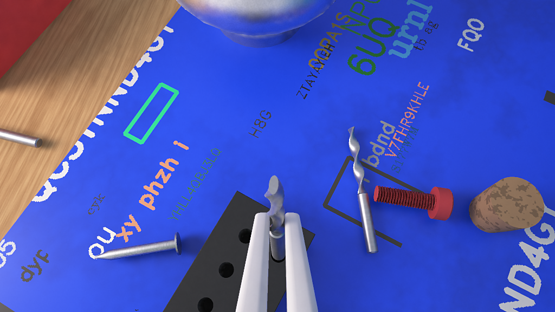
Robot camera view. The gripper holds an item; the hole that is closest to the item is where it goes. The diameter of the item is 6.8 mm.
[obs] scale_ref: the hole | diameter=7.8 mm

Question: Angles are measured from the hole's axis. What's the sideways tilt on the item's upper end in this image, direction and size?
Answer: Left, 2°

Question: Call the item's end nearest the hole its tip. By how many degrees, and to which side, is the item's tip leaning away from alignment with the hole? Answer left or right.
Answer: 2 degrees, right

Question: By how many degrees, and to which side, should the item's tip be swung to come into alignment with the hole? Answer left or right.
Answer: 2 degrees, left

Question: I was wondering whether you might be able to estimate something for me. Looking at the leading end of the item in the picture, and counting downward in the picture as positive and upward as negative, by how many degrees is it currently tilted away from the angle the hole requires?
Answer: +10°
